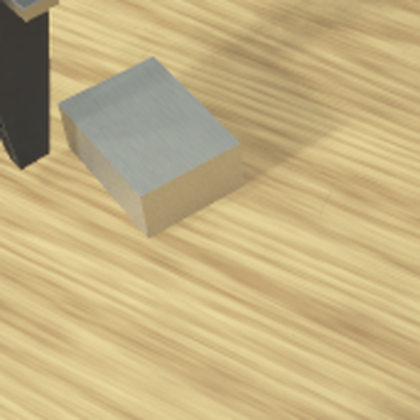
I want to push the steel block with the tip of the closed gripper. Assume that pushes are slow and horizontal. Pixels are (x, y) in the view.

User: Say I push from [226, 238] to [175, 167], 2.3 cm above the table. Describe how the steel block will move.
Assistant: It slides along with almost no turn.
